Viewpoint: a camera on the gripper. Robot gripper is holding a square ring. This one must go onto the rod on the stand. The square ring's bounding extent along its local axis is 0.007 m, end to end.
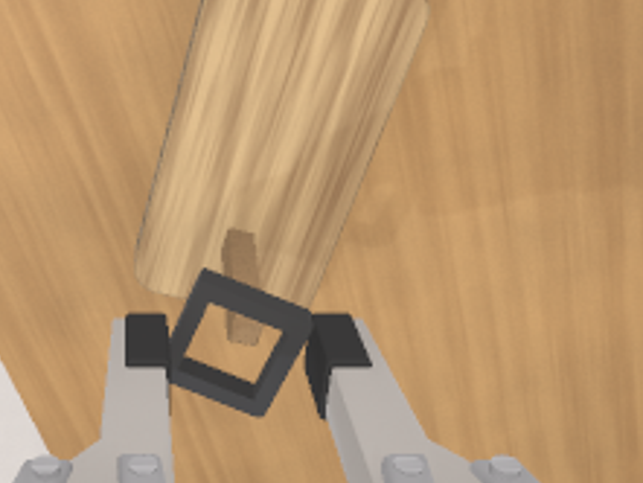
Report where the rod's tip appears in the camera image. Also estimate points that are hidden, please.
[246, 333]
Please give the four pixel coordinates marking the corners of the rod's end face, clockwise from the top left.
[237, 320], [262, 325], [254, 345], [230, 340]
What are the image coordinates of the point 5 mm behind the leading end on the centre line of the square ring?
[232, 348]
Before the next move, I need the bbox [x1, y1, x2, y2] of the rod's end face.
[230, 320, 262, 345]
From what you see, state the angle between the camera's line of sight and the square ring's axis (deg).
28
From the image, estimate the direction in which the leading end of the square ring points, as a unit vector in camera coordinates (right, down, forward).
[0.15, -0.50, 0.85]
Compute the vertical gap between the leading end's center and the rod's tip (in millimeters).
2.2
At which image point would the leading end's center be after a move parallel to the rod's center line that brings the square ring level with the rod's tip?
[233, 330]
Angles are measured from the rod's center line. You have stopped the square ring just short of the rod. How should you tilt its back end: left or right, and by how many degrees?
Right, 4°
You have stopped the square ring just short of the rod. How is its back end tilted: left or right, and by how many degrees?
Left, 4°
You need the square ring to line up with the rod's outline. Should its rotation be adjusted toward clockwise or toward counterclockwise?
It should be adjusted toward counterclockwise.
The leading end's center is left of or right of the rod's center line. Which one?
left
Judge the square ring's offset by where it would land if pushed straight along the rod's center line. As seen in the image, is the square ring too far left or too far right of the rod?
Too far left
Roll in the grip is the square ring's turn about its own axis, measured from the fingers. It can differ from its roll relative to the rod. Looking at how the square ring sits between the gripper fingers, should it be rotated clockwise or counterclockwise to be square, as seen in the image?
Counterclockwise
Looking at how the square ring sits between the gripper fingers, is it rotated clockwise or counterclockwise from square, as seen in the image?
Clockwise
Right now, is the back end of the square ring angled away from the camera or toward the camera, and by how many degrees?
Toward the camera, 6 degrees
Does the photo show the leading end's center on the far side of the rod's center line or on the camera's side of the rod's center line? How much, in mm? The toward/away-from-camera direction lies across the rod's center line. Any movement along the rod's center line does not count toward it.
0.8 mm to the camera's side
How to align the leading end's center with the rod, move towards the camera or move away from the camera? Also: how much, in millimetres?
0.8 mm away
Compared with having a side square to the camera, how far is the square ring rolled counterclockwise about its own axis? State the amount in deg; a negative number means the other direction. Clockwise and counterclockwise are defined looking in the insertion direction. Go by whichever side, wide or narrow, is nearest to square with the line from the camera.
-19
